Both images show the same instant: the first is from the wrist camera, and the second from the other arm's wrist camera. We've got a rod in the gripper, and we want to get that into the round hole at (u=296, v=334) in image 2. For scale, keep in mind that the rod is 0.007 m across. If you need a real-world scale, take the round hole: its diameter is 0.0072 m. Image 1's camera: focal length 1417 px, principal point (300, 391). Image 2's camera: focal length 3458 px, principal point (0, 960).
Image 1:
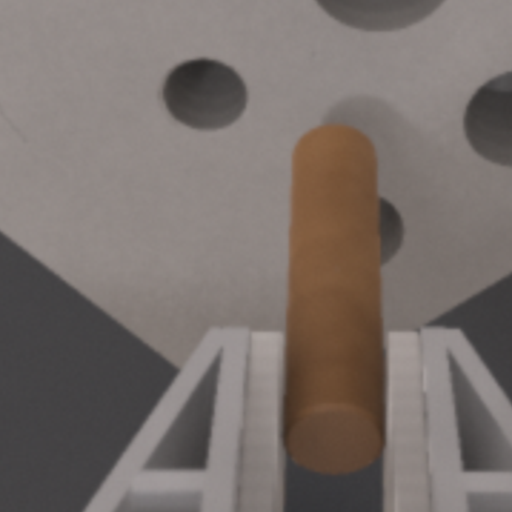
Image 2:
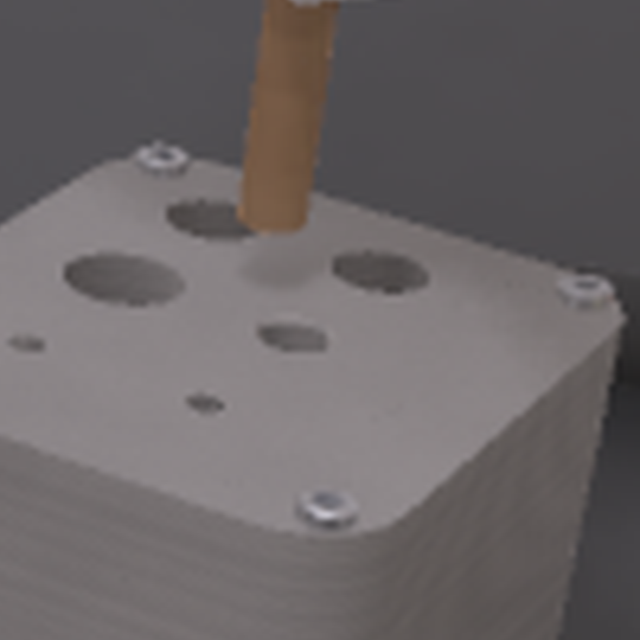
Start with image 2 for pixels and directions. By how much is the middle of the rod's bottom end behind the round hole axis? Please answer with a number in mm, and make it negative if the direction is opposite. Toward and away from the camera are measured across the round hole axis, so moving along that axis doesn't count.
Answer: 10.4
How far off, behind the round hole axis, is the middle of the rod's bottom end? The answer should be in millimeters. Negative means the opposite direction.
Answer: 10.4
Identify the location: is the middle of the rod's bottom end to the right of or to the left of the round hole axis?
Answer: Left
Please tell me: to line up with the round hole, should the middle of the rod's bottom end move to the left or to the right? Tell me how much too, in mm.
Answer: 4.0 mm right
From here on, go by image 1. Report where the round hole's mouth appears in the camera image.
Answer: (205, 98)
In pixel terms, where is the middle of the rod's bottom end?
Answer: (334, 156)
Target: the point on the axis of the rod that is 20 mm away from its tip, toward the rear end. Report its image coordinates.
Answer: (334, 321)
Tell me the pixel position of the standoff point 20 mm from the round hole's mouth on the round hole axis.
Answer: (188, 248)
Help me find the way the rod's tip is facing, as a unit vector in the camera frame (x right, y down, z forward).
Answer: [0.02, -0.71, 0.70]
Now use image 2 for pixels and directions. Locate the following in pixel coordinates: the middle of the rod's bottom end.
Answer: (271, 221)
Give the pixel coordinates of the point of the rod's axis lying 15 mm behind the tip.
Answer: (291, 76)
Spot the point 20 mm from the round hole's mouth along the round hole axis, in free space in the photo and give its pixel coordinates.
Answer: (324, 141)
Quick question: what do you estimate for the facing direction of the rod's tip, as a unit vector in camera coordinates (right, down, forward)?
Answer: [-0.09, 0.81, 0.58]
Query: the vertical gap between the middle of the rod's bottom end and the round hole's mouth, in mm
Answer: 6.9
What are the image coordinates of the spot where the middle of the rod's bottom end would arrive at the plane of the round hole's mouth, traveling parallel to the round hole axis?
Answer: (262, 286)
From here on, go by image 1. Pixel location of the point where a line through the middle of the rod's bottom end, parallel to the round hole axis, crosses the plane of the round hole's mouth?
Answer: (334, 108)
